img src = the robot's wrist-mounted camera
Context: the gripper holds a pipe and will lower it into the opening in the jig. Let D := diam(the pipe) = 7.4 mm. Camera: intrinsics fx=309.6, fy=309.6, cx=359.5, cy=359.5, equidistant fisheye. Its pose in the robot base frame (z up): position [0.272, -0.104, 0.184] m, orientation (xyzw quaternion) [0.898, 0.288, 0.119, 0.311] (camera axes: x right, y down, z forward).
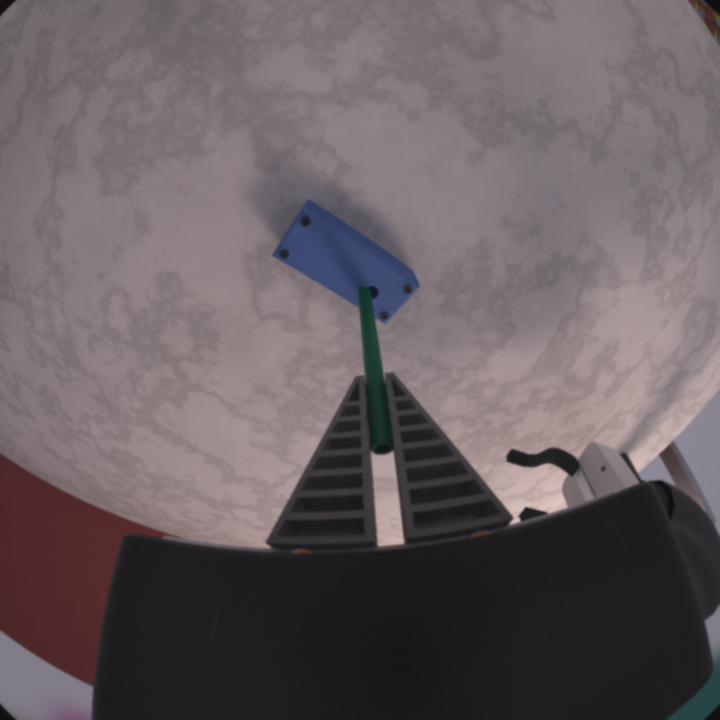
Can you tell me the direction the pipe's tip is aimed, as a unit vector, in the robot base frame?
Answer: [-0.01, 0.00, -1.00]

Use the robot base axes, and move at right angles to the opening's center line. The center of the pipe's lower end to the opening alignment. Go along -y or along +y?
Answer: +y

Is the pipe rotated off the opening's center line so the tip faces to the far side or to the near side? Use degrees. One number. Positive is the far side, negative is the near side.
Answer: -0.2

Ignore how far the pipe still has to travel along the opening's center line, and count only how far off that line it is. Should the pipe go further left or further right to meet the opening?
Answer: right

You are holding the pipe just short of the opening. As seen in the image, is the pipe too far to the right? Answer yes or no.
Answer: No

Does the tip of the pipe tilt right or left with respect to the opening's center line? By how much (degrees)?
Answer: Left, 0.5 deg

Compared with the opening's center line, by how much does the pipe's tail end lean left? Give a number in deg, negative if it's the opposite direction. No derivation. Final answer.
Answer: -0.5

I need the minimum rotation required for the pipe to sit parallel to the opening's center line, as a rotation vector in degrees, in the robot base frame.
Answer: [0, -1, 0]

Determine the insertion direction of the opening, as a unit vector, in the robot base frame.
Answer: [0.00, 0.00, -1.00]

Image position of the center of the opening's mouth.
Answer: (371, 292)

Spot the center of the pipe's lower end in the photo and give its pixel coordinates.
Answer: (364, 292)

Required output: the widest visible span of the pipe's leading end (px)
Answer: 13 px

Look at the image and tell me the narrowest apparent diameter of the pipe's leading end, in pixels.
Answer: 12 px

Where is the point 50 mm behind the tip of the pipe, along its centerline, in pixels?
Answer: (370, 344)

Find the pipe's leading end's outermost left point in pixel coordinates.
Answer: (357, 293)

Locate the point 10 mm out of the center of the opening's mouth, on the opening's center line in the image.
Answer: (372, 300)

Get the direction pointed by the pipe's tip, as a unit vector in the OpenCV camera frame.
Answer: [-0.04, -0.63, 0.78]

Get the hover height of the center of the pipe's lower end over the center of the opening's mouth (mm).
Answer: 1.4 mm

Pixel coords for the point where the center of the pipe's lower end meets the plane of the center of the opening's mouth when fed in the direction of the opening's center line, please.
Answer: (364, 291)
